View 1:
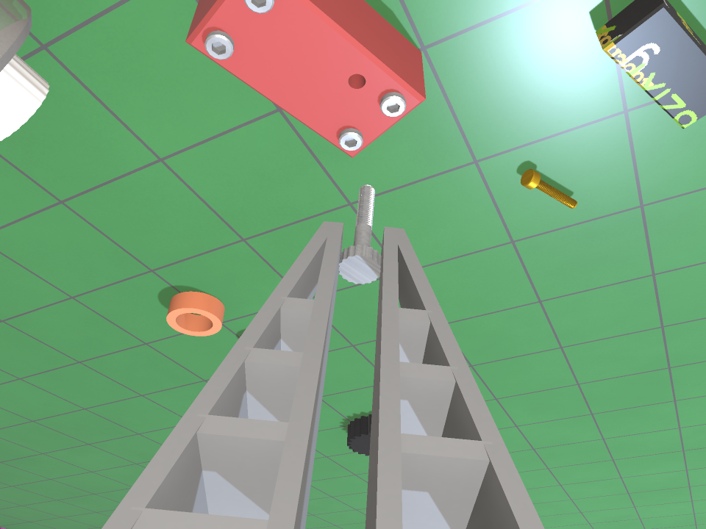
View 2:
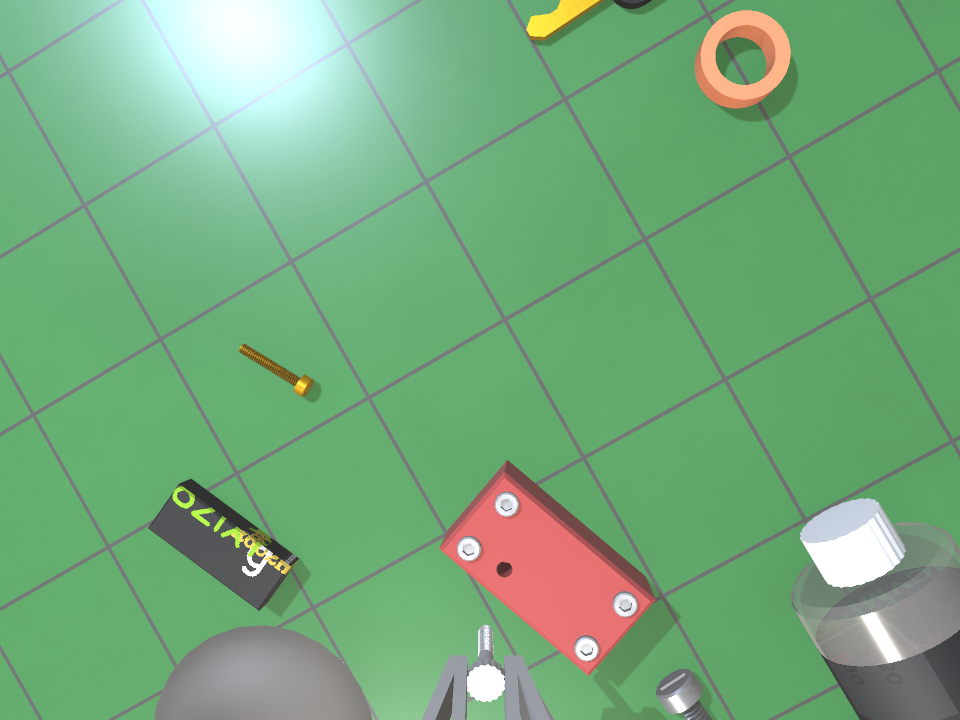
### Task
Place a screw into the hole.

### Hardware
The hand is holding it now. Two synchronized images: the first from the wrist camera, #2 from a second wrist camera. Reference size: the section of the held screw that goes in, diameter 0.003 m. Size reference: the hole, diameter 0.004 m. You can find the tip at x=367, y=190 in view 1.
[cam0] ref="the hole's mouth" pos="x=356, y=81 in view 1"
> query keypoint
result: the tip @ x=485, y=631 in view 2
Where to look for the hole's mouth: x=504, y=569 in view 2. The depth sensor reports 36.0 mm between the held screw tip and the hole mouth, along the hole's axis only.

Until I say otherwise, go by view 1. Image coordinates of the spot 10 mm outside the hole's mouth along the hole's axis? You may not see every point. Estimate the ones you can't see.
x=356, y=109
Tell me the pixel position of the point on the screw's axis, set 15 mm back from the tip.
x=361, y=247
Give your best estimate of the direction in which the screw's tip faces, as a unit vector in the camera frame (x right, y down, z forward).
[0.07, -0.74, 0.67]
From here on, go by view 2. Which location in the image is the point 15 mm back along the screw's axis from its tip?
x=485, y=668
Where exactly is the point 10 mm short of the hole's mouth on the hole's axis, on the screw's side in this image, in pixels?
x=502, y=581
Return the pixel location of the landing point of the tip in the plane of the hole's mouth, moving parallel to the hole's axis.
x=495, y=577
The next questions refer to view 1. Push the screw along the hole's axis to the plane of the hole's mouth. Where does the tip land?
x=367, y=74
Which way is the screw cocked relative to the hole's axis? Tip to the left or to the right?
right
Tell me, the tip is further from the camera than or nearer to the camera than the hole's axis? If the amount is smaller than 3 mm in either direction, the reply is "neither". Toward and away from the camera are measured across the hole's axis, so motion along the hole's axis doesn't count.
neither
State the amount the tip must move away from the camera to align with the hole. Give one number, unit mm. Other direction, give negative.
2
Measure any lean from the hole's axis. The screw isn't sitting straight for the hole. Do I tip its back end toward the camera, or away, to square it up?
Away
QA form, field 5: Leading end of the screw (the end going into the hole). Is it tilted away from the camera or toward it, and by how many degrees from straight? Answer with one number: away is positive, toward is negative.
5°
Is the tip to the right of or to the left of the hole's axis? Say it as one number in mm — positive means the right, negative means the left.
2
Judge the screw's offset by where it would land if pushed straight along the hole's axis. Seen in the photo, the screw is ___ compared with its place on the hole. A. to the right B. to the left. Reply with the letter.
A
